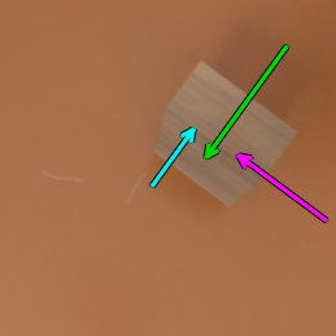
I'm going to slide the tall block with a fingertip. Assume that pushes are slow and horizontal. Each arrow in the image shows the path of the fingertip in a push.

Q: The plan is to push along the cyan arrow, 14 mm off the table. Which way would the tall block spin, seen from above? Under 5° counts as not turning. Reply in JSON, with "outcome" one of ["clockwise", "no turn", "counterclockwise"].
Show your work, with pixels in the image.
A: The push goes from (152, 185) to (193, 129).
In the image, it goes mostly up.
The center of mass is at (216, 142). Projected to the push's height, it's at (210, 152).
The push's line passes left of the center of mass.
Pushing up, left of the center of mass, turns it clockwise.
Answer: {"outcome": "clockwise"}
